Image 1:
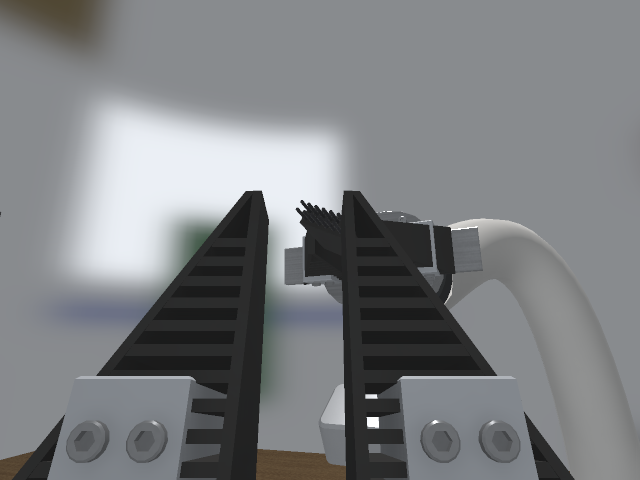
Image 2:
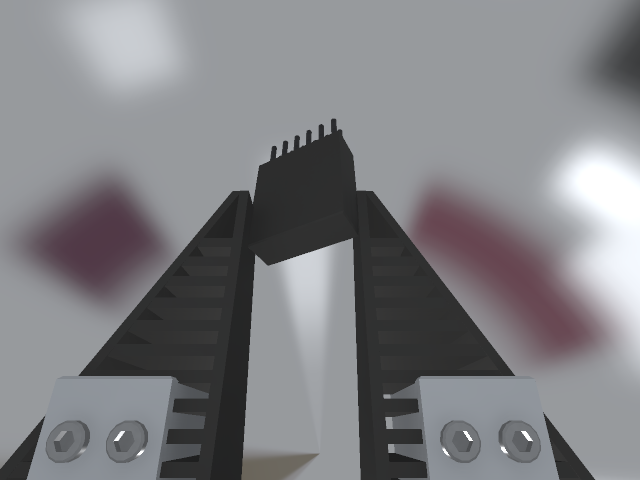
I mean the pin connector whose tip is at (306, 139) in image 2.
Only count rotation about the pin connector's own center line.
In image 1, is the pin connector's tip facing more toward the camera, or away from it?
Toward
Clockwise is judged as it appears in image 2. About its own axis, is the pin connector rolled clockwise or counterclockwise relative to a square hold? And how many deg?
Counterclockwise, 27.7°
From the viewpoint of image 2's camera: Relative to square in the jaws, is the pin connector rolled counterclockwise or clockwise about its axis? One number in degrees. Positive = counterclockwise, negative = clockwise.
27.7
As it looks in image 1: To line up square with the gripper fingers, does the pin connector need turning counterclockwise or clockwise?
Counterclockwise
